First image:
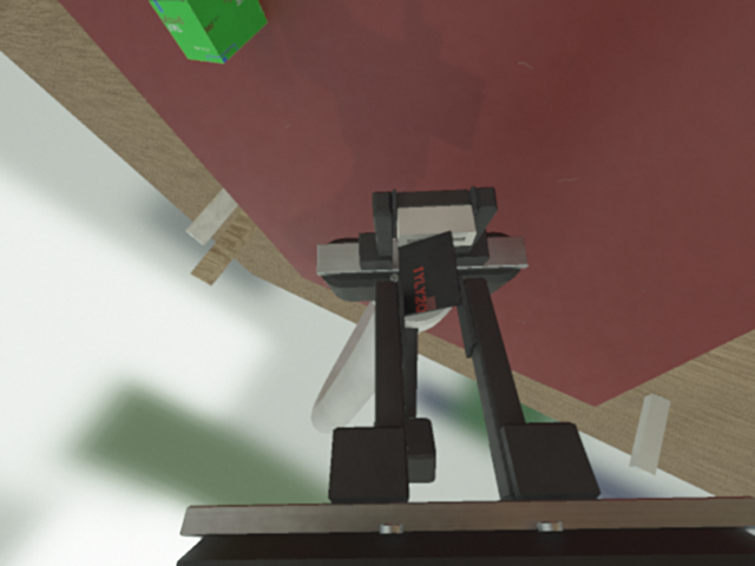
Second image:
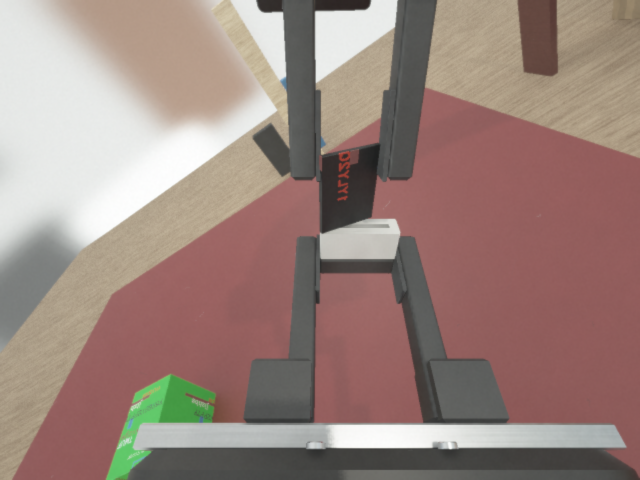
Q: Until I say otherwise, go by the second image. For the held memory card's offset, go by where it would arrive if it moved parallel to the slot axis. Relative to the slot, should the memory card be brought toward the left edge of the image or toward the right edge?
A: It should be brought toward the right edge.
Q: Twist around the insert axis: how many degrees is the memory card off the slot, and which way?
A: 28°, counterclockwise
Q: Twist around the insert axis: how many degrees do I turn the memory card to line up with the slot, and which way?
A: 28°, clockwise
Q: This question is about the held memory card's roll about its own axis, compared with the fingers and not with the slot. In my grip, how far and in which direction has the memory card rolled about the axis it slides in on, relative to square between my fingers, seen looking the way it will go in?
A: 28° counterclockwise
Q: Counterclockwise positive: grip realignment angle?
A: -28°
